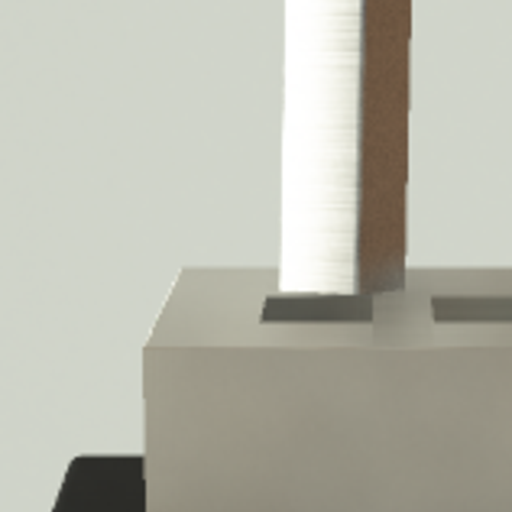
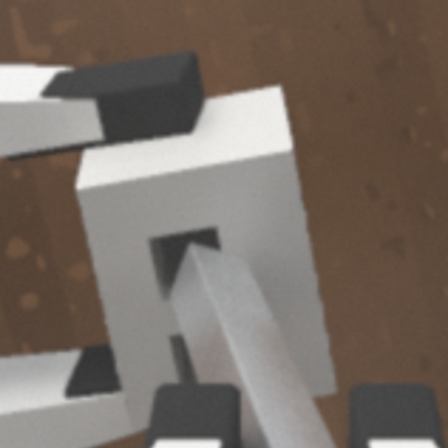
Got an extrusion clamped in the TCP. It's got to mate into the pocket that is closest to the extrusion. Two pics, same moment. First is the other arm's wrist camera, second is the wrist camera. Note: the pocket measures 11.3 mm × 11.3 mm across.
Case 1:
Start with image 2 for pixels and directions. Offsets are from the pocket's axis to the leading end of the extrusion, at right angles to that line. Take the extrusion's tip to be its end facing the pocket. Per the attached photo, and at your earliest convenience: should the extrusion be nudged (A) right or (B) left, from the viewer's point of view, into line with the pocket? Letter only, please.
B
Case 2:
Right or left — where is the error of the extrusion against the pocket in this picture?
Right
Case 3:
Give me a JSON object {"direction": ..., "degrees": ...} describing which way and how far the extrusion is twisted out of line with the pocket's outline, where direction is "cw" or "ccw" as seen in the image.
{"direction": "cw", "degrees": 31}
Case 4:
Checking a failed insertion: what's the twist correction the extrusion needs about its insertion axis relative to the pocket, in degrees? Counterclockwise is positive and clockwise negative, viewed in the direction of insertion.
31°
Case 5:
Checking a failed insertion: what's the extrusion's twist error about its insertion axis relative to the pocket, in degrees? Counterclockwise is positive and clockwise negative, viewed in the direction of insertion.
-31°
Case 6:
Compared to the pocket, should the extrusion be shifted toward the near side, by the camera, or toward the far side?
Toward the near side, 2 mm.
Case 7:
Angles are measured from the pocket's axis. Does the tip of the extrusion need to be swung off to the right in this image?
Yes.
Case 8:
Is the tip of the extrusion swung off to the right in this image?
No.
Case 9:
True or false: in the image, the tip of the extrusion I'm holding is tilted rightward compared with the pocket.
False
